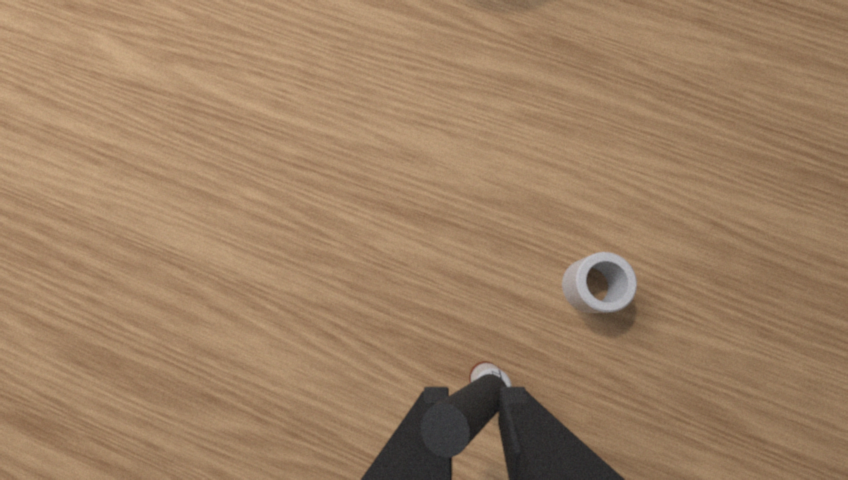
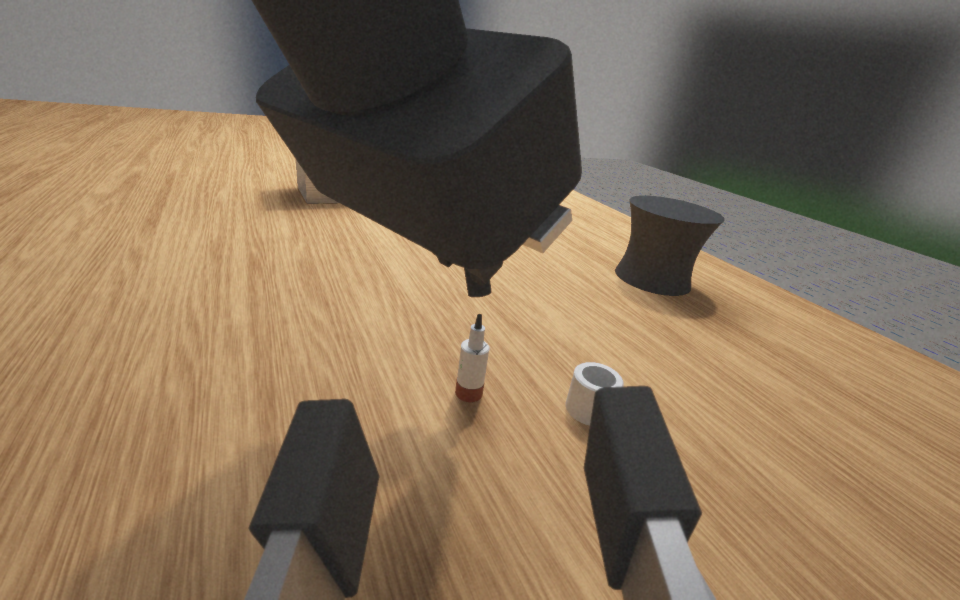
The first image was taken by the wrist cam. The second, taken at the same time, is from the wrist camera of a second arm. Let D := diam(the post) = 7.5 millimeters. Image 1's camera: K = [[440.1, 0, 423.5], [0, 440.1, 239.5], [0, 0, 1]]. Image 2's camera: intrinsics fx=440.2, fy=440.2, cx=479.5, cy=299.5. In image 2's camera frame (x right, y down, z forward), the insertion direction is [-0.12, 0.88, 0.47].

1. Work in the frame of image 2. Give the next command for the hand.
Swing the grasped part's back end 15° right and 11° towards the camera, pivoting on its leading end. Shift the grasped part 1 mm right and 4 mm towards the camera. Then guide it straight on.
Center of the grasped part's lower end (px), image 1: (491, 391)
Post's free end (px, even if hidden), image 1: (499, 395)
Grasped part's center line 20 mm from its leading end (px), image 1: (475, 404)
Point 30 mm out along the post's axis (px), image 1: (514, 414)
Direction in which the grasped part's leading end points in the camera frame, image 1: [0.36, 0.14, 0.92]
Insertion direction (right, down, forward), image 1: [0.04, 0.18, 0.98]
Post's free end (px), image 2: (479, 314)
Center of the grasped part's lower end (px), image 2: (479, 294)
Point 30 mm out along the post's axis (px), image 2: (487, 255)
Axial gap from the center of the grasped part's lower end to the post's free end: 9 mm
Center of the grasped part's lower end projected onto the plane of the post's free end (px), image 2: (477, 310)
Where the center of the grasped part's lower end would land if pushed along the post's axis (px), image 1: (488, 387)
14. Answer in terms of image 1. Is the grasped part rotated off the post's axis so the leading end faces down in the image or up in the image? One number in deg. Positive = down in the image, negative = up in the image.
-1
